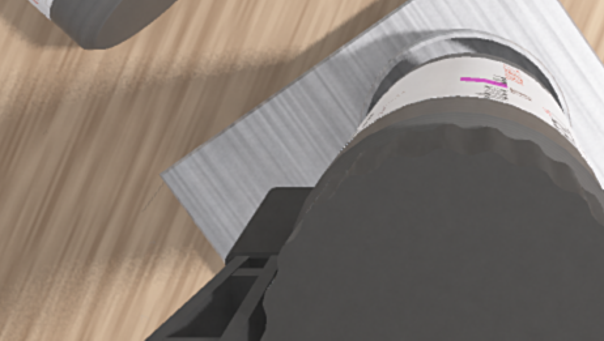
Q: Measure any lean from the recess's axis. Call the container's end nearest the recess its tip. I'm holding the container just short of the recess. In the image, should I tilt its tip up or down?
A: Down

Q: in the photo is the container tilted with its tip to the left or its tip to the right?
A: right

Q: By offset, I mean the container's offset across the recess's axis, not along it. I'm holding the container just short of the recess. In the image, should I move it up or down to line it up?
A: up
